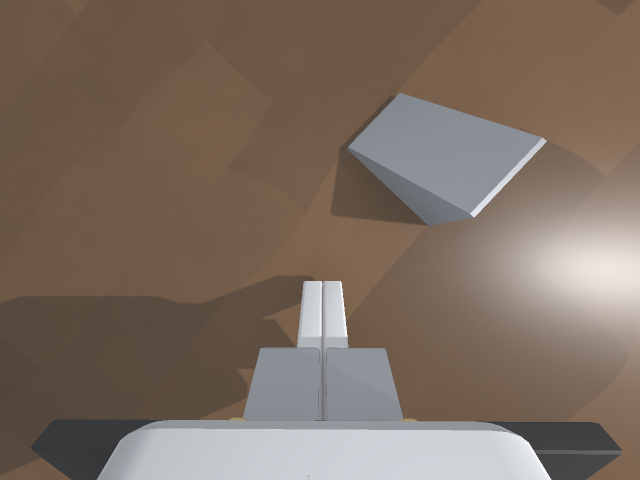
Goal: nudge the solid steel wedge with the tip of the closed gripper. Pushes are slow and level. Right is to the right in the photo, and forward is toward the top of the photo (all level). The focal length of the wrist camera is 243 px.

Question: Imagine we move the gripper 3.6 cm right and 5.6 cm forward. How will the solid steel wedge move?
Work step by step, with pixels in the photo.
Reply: The push goes from [322, 287] to [397, 171].
In the photo, it goes mostly up.
The center of mass is at [436, 163]. Projected to the push's height, it's at [431, 166].
The push's line passes left of the center of mass.
Pushing up, left of the center of mass, turns it clockwise.
Answer: It slides, and turns clockwise by about 15° (seen from above).

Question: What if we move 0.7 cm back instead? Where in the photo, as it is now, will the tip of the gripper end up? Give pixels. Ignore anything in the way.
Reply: [322, 302]
